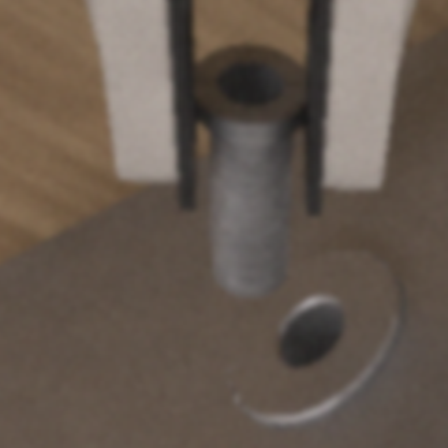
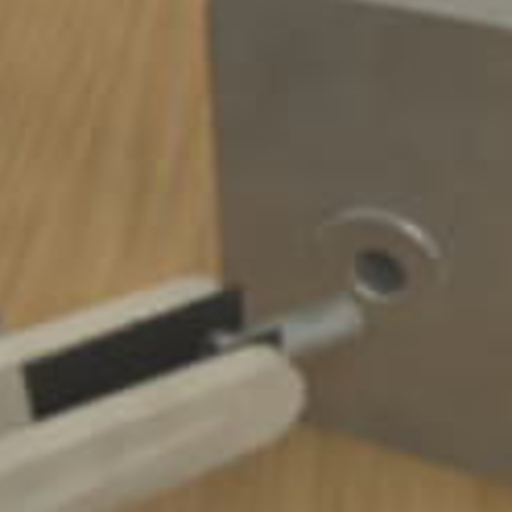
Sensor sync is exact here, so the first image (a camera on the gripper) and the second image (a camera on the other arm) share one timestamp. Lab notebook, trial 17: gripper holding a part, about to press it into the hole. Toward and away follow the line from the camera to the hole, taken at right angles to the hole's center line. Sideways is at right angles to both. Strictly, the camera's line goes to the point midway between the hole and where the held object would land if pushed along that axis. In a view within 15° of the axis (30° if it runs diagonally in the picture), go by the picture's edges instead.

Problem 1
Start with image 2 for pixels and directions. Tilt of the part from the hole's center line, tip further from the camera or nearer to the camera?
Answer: Nearer

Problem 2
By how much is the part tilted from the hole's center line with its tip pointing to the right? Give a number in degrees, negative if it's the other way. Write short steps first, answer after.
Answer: Tip at [348, 316]
10 mm back along its center line: [283, 342]
If it were straight, that would be at [317, 361]
The difference has a component of 39.4 px to the left
At about 7.76 px/mm, that's 39.4 / 7.76 = 5.1 mm
Its back end leans asin(5.1 / 10) = 31° that way, so its tip points to the right
Answer: +31
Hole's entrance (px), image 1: [309, 332]
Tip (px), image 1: [250, 268]
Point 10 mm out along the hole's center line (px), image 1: [252, 269]
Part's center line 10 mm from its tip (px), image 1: [250, 182]
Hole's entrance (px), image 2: [378, 275]
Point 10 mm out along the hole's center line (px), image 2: [349, 316]
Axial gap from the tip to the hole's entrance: 10.4 mm
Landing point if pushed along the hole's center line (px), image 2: [378, 273]
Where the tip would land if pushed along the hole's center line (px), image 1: [309, 334]
